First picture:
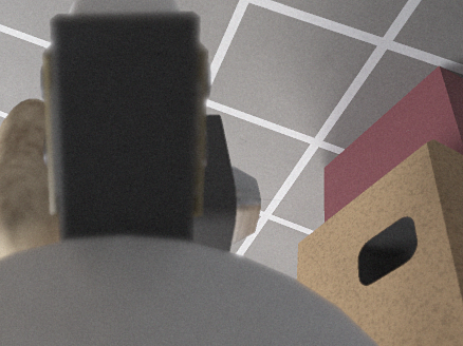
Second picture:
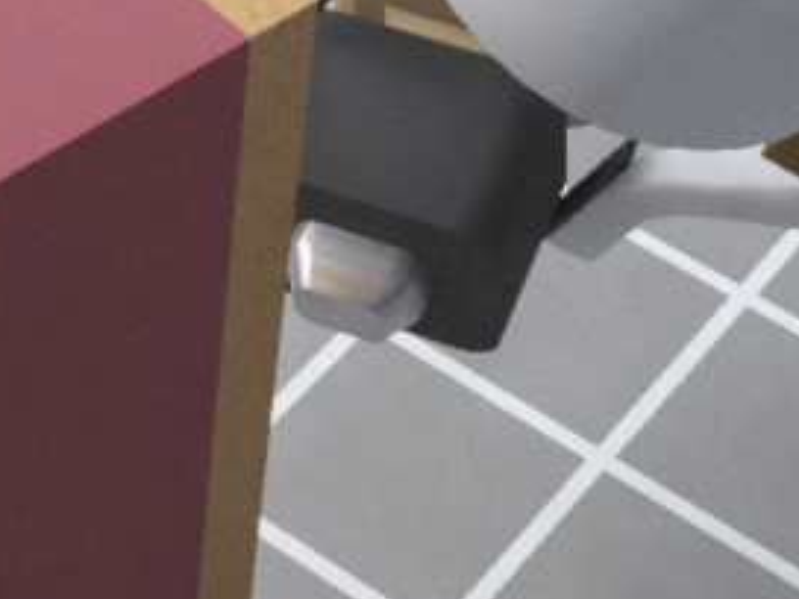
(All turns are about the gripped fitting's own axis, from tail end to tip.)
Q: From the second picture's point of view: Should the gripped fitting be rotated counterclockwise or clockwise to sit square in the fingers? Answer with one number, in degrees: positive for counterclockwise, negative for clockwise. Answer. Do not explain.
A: -25.0

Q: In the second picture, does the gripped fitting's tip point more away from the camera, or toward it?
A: Toward

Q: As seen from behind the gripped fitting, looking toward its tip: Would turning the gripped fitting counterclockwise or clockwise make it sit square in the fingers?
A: Counterclockwise

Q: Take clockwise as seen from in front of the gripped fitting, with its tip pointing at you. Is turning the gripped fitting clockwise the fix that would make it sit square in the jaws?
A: Yes

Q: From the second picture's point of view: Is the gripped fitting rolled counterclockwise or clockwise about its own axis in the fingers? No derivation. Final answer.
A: Counterclockwise
